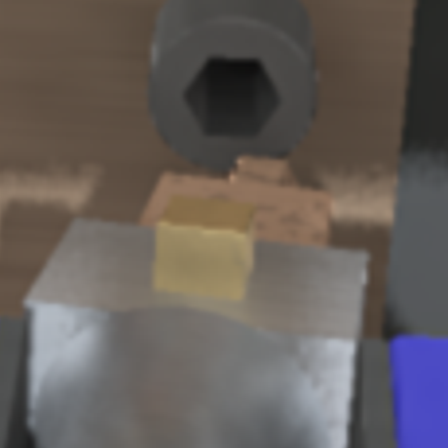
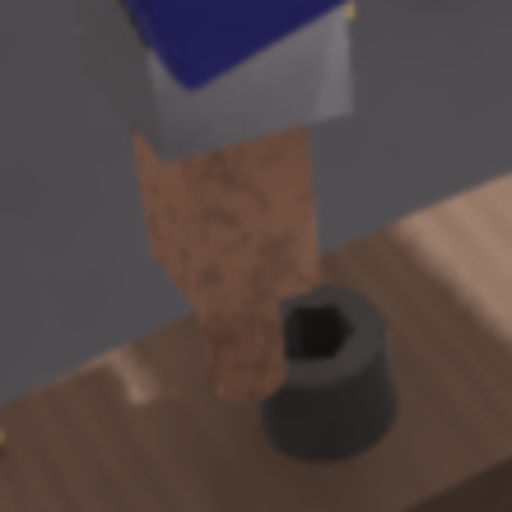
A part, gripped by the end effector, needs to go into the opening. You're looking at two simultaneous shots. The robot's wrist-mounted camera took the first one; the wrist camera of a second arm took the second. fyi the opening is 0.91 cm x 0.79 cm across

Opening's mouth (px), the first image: [232, 98]
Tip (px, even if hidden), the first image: [261, 192]
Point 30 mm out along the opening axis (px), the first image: [228, 271]
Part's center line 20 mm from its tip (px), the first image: [233, 276]
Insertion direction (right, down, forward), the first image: [0.04, -0.34, 0.94]
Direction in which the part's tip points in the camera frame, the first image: [0.16, -0.19, 0.97]
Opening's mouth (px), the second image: [313, 332]
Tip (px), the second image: [248, 381]
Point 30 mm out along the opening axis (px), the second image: [264, 102]
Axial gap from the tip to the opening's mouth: 0.09 cm
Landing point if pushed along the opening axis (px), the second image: [250, 387]
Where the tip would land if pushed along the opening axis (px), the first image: [261, 188]
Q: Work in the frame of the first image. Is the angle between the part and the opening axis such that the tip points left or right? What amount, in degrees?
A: 6.8° right
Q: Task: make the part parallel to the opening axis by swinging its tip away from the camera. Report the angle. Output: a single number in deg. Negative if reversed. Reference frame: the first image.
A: -8.7
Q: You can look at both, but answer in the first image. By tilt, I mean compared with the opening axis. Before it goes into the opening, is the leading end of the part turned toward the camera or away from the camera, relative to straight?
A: away
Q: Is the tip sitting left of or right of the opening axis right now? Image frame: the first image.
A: Right
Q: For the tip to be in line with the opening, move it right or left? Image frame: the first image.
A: Left
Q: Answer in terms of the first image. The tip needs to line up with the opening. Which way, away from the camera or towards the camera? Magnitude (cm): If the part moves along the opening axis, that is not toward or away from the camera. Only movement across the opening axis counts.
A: 0.91 cm towards
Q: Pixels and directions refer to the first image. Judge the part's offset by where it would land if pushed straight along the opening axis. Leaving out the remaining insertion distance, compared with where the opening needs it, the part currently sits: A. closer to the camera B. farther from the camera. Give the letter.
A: B
